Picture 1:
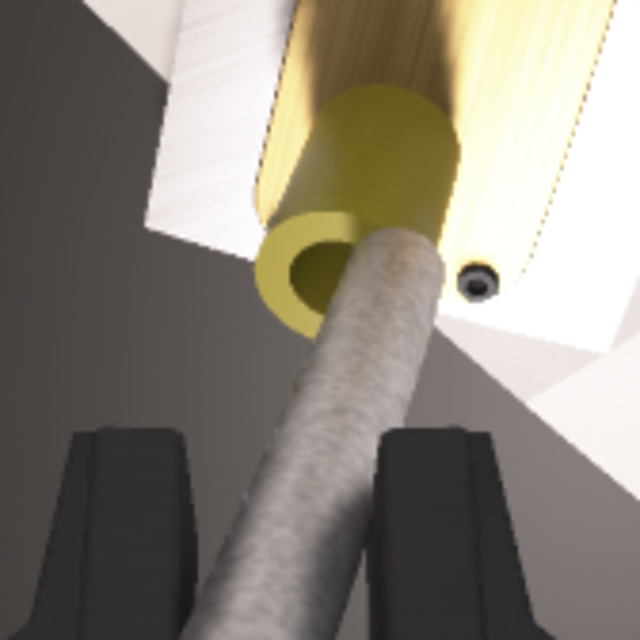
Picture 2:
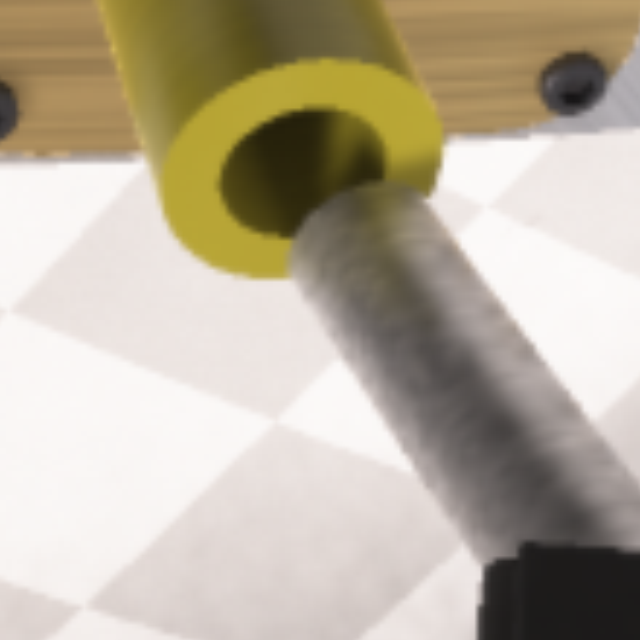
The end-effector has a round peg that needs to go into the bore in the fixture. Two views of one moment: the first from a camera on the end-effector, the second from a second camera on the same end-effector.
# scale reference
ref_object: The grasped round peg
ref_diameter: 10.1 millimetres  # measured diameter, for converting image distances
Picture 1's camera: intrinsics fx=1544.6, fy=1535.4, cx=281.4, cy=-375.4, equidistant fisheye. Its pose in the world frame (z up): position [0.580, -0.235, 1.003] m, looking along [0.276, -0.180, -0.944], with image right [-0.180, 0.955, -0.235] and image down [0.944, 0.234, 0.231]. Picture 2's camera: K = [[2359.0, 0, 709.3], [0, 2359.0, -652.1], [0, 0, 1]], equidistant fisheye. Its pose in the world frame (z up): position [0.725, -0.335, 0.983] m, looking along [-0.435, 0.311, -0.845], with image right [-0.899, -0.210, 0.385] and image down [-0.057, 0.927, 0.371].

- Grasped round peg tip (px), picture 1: (397, 270)
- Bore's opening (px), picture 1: (339, 281)
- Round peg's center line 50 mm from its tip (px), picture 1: (285, 570)
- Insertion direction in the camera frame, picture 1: [0.23, -0.23, 0.94]
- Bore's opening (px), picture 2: (303, 173)
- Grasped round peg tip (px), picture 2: (361, 243)
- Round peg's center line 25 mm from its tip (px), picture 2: (550, 512)
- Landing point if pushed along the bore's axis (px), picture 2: (357, 233)
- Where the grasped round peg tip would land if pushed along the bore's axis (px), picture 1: (398, 265)
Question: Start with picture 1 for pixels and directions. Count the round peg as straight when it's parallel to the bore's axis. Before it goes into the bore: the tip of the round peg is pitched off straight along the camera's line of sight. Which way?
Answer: Away from the lens
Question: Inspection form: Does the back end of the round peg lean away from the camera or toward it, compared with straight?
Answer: The back end leans 9° toward the camera.
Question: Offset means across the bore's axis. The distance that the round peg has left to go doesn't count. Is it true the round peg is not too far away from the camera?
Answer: Yes
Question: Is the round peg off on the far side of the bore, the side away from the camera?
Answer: No
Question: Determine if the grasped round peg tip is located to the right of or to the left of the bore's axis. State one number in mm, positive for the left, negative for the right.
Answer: -5.4
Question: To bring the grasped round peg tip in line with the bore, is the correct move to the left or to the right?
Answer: Left
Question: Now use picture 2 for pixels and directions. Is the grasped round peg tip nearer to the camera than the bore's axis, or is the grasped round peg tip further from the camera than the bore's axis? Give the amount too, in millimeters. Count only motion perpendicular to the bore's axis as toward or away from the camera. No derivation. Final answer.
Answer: Further, 6.7 mm
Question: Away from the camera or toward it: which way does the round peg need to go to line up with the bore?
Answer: toward
